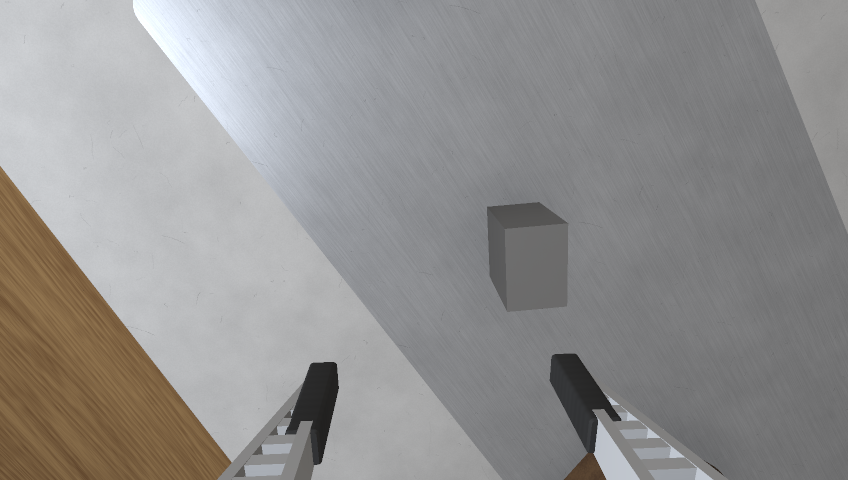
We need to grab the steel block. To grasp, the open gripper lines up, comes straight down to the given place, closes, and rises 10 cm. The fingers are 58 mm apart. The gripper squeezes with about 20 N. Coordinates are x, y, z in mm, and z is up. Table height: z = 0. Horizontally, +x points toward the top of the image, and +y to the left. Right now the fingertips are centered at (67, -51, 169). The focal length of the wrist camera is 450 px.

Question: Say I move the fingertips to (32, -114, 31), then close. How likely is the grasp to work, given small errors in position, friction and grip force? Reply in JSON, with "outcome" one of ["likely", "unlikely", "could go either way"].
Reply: {"outcome": "likely"}
